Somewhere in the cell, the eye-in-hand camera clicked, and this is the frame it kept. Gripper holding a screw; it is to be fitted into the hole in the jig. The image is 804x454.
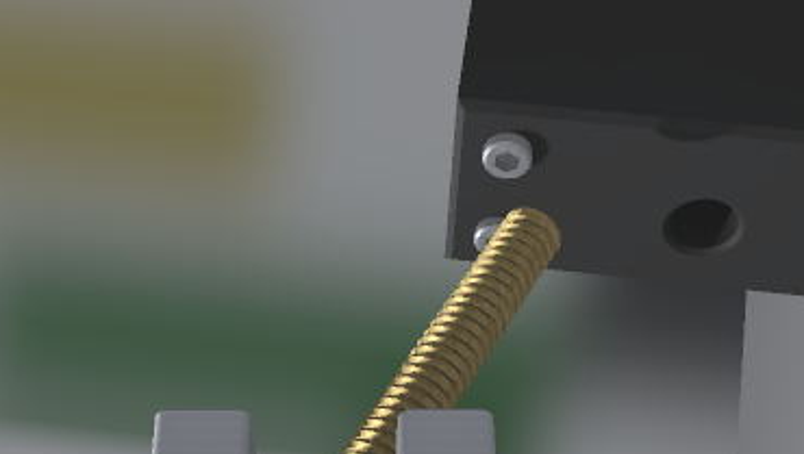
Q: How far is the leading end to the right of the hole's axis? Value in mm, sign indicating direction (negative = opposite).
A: -16.3

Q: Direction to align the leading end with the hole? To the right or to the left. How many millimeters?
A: right, 16.3 mm

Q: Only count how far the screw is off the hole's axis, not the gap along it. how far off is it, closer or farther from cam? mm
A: closer, 10.5 mm

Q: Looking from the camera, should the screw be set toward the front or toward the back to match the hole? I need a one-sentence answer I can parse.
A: It should be set toward the back.

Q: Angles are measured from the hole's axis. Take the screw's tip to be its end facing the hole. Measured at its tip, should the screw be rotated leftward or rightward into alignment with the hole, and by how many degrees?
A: Leftward, 21°
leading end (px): (533, 230)
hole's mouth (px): (702, 228)
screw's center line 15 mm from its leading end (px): (461, 337)
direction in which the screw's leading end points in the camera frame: [0.49, -0.72, 0.49]
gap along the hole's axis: 11.0 mm
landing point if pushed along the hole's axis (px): (541, 150)
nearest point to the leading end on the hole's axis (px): (703, 308)
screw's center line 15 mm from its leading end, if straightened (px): (522, 352)
